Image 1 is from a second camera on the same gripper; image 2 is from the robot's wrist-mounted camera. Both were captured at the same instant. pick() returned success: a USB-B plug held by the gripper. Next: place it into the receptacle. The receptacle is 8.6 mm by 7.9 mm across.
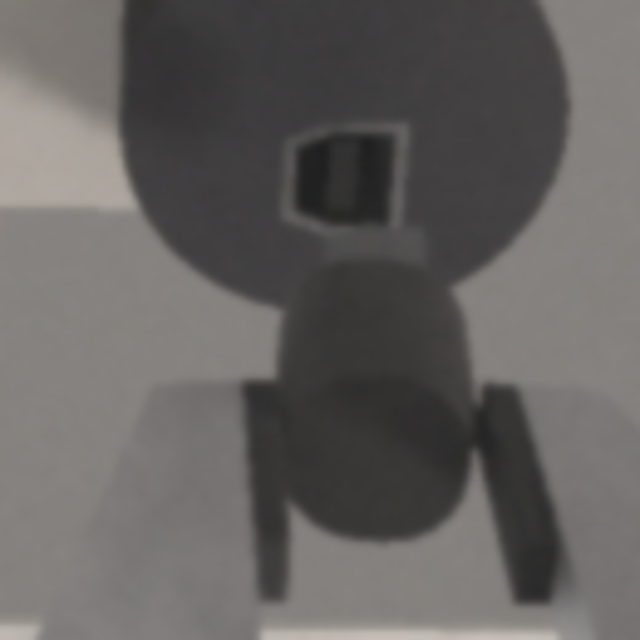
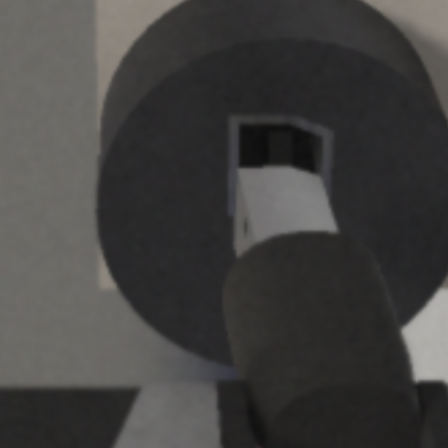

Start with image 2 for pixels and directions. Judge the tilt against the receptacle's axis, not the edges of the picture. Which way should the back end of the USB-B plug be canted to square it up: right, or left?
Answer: It should be canted left.
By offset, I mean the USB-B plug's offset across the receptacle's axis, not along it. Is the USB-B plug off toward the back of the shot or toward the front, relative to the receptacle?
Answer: Toward the front
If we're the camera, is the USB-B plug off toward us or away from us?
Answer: toward us
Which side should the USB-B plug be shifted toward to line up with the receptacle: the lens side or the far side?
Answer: the far side
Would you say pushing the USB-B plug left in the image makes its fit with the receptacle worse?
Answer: Yes
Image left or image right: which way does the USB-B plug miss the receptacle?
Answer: Image left
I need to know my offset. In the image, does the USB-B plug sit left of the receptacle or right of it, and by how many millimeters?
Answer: Left of it, 1 mm
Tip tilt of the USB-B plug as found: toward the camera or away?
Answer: As found, the tip is tilted 11° toward the camera.
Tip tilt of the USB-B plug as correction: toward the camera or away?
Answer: As correction, the tip should be tilted 11° away from the camera.
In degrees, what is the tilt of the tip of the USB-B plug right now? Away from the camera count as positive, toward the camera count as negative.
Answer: -11°
